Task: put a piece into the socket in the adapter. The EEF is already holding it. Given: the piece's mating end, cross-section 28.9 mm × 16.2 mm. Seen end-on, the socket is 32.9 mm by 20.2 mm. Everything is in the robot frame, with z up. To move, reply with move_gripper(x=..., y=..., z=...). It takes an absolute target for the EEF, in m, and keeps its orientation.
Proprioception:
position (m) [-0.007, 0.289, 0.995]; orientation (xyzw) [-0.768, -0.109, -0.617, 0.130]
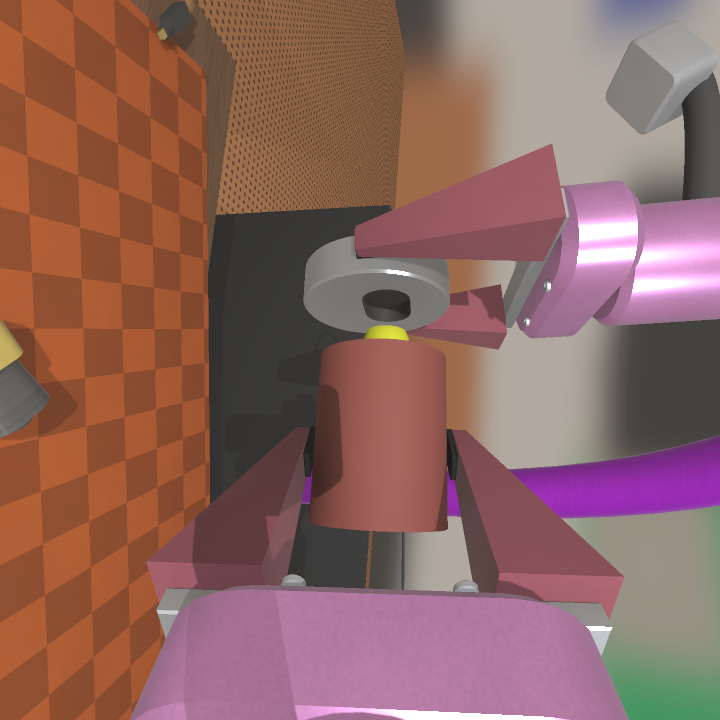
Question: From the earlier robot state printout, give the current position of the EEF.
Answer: [-0.007, 0.289, 0.995]
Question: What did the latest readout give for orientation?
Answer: [-0.768, -0.109, -0.617, 0.130]
